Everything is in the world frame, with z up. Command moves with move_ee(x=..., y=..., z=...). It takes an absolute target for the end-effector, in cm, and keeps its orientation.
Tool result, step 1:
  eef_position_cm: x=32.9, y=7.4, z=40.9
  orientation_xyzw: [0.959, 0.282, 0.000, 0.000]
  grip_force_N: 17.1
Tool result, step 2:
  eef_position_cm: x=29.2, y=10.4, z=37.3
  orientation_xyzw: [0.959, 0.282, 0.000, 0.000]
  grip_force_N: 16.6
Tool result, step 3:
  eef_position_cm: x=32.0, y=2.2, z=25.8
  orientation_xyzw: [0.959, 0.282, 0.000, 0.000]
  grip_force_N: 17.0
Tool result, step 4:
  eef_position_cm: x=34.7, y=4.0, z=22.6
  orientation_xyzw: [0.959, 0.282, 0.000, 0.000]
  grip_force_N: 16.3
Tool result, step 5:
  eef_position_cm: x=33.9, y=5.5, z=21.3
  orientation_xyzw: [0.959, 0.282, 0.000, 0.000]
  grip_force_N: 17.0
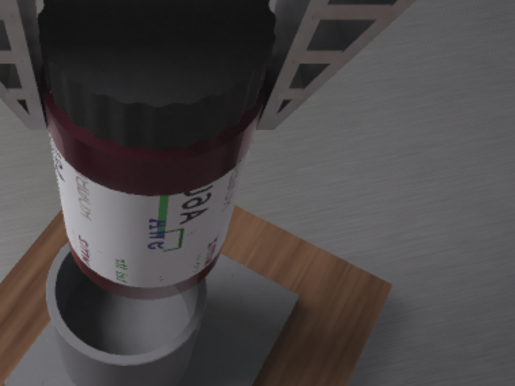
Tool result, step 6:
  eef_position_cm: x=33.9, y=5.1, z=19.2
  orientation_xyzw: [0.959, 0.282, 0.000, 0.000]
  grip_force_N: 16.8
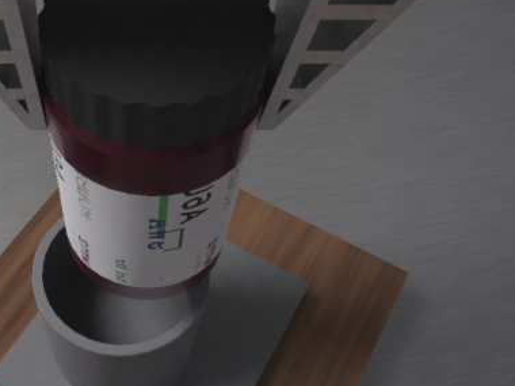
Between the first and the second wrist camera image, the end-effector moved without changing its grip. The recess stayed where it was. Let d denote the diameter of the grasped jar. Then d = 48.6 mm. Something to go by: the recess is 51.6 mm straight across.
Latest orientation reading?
[0.959, 0.282, 0.000, 0.000]

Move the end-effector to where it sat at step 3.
move_ee(x=32.0, y=2.2, z=25.8)

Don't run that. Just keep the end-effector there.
move_ee(x=33.9, y=5.1, z=19.2)

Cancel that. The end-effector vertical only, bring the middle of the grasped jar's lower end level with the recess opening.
move_ee(x=33.9, y=5.1, z=17.9)
